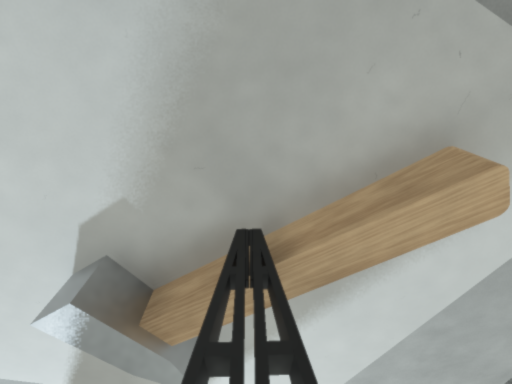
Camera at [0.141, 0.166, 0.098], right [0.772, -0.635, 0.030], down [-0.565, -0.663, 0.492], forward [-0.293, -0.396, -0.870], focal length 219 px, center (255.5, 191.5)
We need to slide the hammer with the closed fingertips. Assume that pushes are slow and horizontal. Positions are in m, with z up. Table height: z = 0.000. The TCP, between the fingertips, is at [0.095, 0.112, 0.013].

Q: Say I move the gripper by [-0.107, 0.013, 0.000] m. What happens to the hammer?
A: It slides, and turns counterclockwise by about 30° (seen from above).

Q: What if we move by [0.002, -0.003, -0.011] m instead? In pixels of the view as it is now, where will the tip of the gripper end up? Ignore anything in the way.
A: [255, 221]

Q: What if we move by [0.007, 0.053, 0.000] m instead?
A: [175, 144]

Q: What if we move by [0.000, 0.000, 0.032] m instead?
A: [249, 290]

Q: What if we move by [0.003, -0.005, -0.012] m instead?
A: [258, 220]
